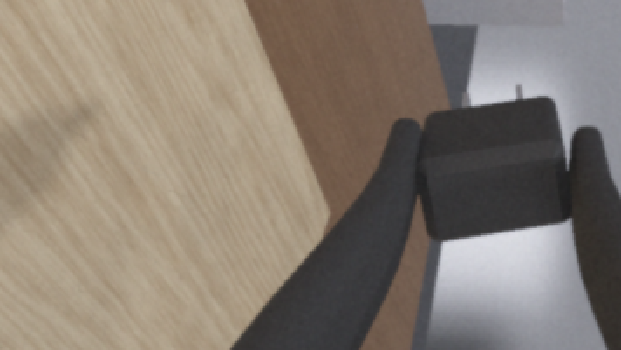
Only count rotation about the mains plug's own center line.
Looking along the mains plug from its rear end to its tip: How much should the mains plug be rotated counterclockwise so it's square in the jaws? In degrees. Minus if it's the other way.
-11
